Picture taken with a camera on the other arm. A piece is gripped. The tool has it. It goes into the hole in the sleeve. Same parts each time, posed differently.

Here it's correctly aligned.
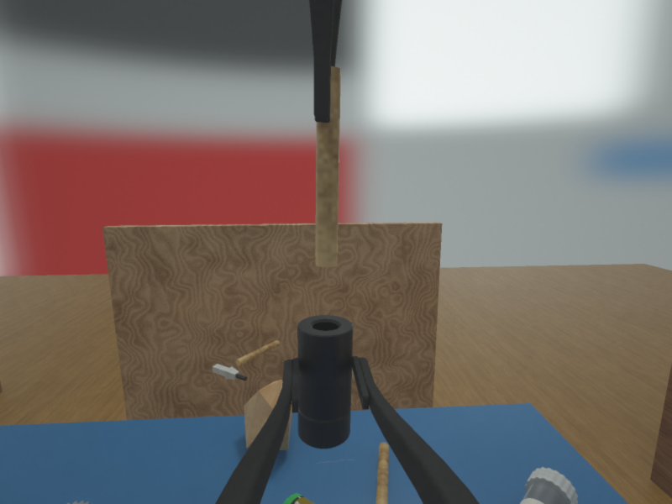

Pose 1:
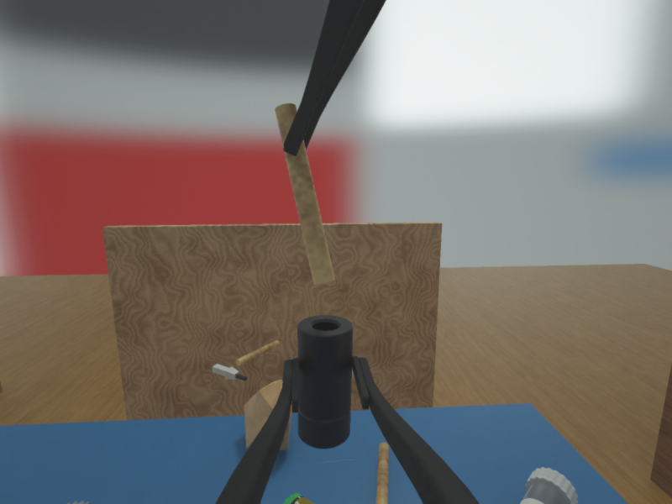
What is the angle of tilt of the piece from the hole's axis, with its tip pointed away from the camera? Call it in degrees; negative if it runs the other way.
-11
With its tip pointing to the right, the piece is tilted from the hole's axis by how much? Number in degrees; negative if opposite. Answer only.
13

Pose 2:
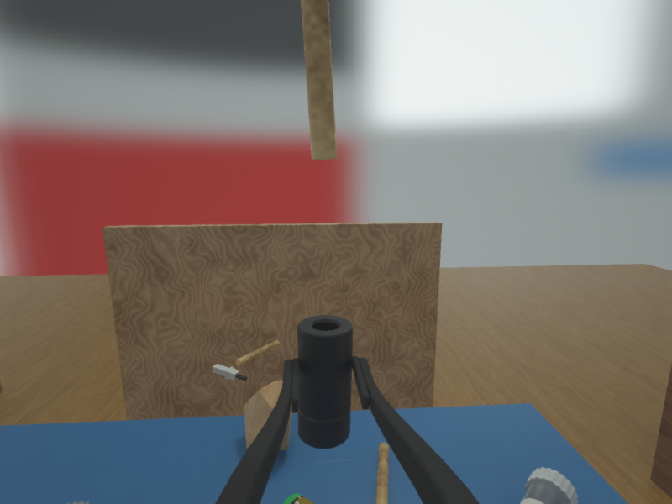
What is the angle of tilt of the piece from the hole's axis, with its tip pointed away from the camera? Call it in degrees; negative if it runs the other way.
0
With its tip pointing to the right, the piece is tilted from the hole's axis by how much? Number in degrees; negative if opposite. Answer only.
4

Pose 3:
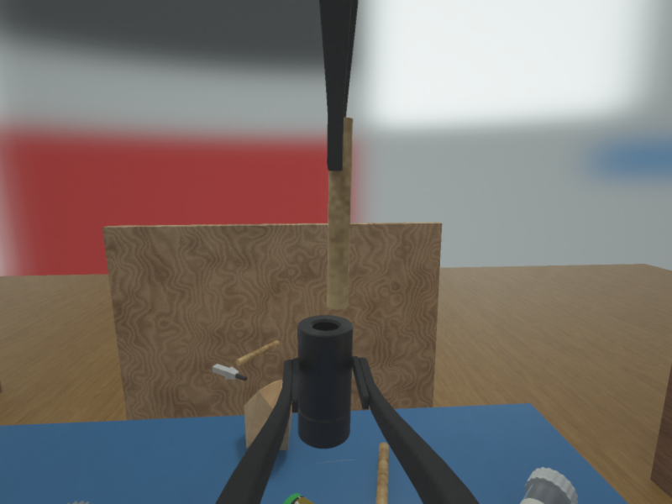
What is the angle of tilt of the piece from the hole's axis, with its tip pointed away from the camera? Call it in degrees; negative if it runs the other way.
0
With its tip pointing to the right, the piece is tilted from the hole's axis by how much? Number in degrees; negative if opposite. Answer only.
0

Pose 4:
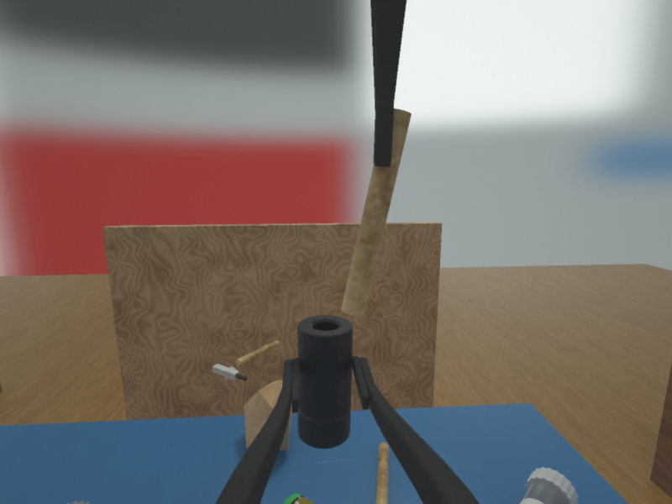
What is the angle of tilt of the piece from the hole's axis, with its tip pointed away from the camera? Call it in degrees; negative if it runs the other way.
0
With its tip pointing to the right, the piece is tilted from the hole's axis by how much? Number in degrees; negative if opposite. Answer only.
-11

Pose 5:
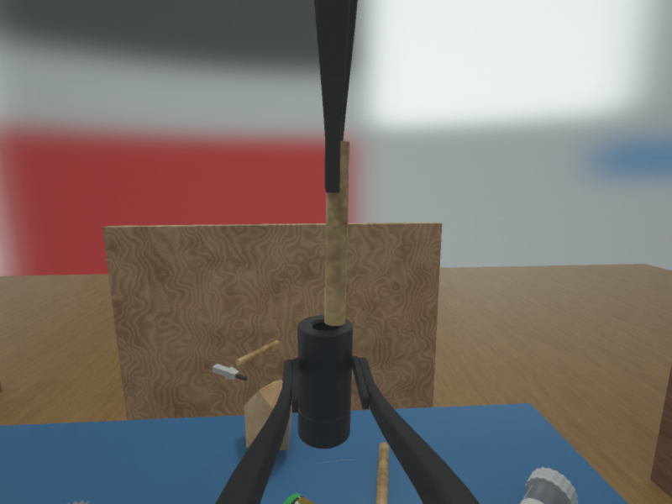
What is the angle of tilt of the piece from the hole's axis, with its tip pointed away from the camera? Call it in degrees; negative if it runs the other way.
-1
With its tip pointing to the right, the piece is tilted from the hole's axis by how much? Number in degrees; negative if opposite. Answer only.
0
